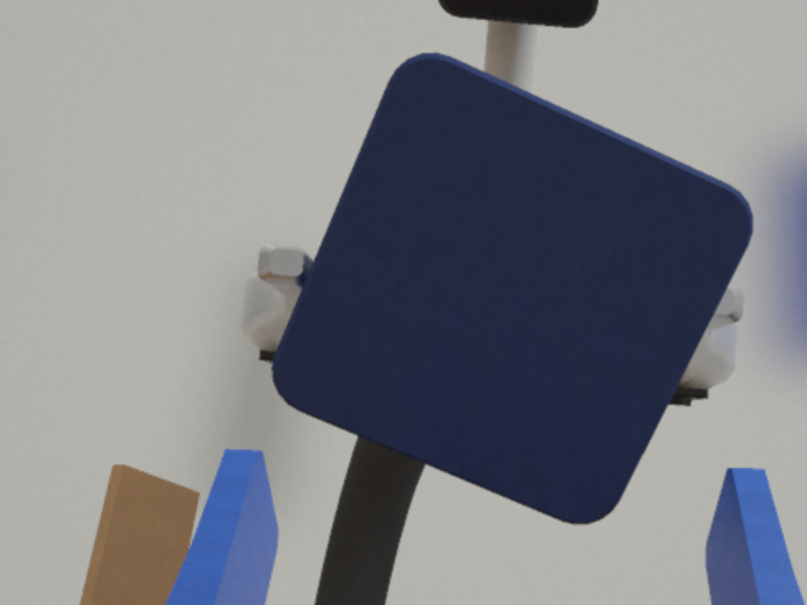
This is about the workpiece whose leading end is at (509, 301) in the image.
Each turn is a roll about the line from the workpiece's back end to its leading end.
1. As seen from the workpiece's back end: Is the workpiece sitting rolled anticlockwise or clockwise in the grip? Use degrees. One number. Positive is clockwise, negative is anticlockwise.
-19
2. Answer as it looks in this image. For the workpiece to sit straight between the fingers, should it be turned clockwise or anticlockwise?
Anticlockwise
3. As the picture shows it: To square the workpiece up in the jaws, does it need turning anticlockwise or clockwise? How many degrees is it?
Anticlockwise, 19 degrees
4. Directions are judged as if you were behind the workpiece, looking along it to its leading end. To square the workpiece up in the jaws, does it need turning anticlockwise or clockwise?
Clockwise
